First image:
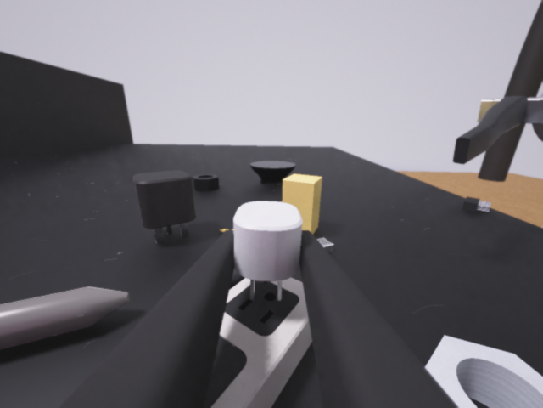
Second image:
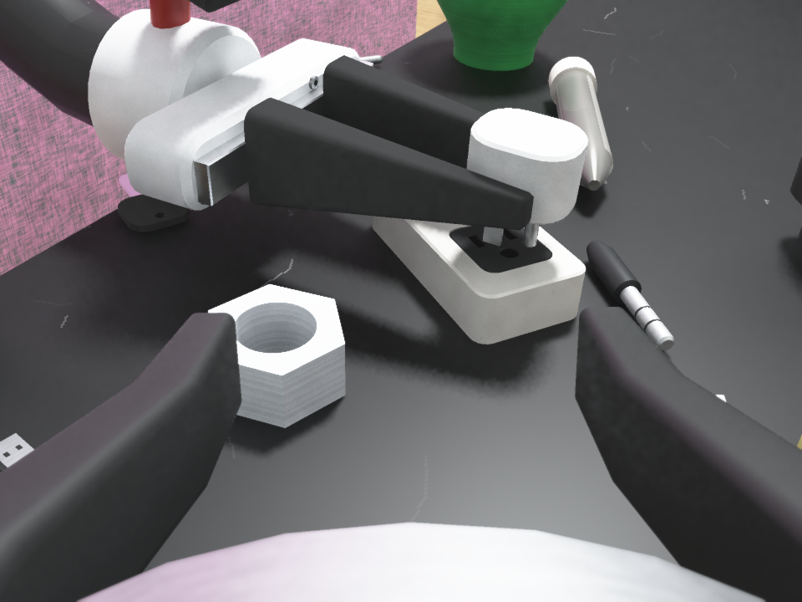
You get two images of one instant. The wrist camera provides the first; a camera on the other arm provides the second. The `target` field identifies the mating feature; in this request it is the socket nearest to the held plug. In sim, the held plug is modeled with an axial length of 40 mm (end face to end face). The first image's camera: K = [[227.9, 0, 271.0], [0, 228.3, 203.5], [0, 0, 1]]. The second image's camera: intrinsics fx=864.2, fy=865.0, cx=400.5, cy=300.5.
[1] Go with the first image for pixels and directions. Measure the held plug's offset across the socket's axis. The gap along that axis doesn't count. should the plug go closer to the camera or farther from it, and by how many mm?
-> closer to the camera, 4.8 mm

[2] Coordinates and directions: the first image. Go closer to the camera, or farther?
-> Closer.

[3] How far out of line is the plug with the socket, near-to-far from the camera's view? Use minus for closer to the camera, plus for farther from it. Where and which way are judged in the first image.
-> +4.8 mm

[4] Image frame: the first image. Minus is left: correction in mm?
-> -1.6 mm

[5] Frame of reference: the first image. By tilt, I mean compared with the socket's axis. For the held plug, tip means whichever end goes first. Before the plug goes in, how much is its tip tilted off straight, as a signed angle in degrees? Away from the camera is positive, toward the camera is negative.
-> -2°

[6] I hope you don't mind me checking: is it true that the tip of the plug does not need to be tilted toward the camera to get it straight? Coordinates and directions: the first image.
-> Yes

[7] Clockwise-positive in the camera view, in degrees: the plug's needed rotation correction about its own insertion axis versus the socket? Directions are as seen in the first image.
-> 36°

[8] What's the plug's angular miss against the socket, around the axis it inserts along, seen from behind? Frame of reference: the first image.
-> 36 degrees counterclockwise
